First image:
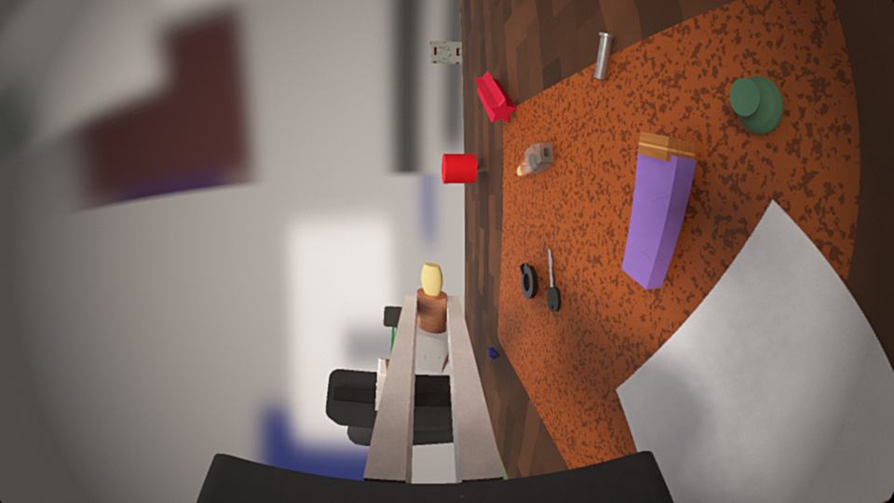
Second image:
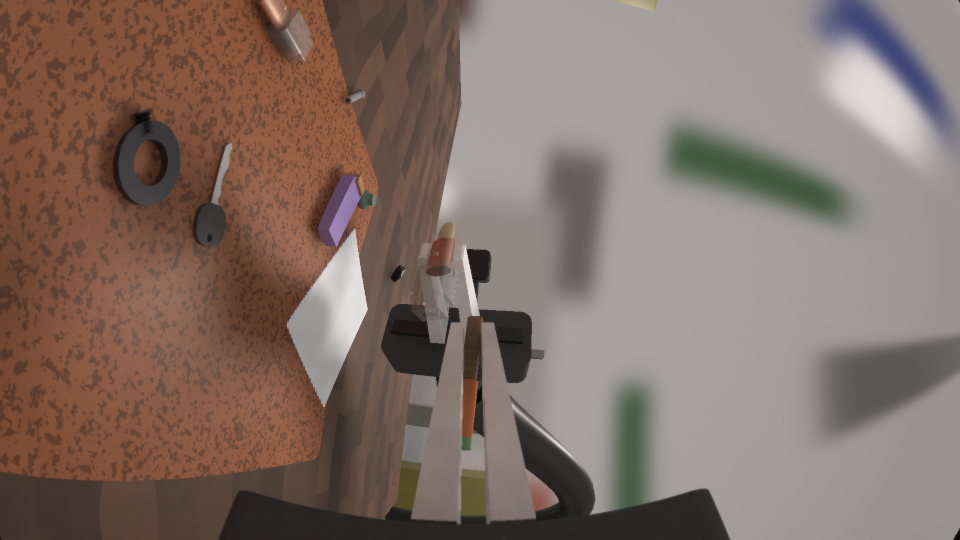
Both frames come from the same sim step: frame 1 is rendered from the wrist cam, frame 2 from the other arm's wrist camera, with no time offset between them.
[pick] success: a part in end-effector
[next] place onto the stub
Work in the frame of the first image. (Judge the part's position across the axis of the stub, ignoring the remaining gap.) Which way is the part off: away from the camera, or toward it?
toward
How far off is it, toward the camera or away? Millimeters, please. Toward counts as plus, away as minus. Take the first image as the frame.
+6.5 mm
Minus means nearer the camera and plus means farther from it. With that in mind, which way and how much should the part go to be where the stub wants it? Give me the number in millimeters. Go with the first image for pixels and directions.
+6.5 mm
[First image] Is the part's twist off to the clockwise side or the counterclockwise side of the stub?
clockwise
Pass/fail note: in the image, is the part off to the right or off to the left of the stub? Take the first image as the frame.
Off to the right
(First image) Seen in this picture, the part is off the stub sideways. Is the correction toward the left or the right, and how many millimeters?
Toward the left, 26.2 mm
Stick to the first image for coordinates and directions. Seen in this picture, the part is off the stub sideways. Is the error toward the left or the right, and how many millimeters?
Toward the right, 26.2 mm
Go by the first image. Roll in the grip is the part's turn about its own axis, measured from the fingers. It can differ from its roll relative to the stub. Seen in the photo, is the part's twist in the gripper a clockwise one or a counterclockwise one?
It's a clockwise twist.
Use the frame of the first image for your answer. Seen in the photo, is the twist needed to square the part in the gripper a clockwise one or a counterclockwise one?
It's a counterclockwise twist.
